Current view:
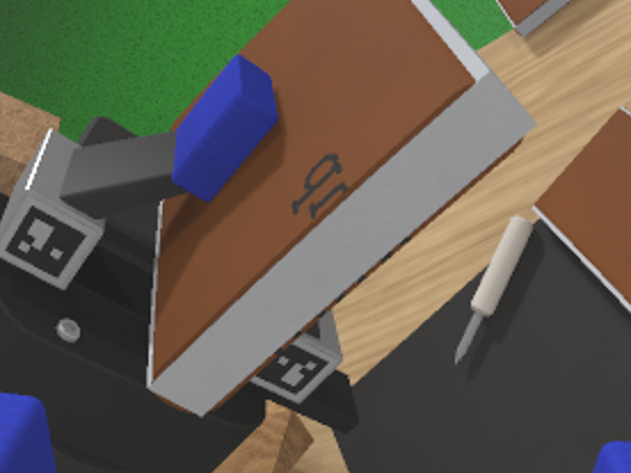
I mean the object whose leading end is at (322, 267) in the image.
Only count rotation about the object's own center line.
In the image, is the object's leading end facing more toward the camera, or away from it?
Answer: Toward

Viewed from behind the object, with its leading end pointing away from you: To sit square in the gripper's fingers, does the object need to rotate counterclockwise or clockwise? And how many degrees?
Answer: 5 degrees clockwise

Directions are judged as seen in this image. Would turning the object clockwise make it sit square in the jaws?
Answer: No
